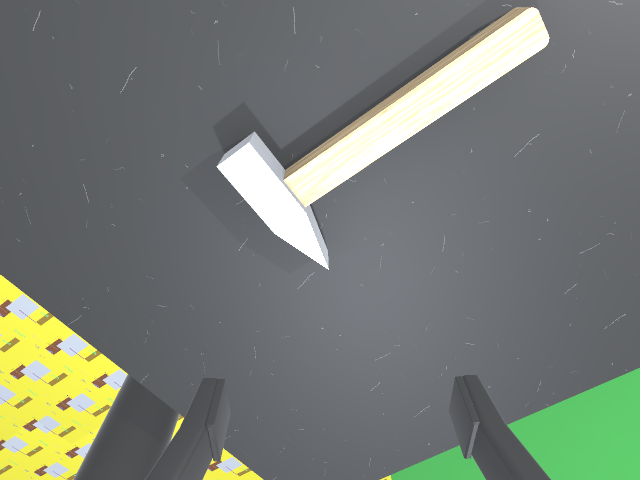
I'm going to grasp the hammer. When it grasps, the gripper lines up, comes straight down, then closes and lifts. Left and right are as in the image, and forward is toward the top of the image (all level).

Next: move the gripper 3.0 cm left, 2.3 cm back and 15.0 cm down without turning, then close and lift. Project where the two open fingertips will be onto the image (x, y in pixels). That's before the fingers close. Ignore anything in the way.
(228, 229) and (330, 228)

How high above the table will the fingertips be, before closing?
1.6 cm

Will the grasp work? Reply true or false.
true
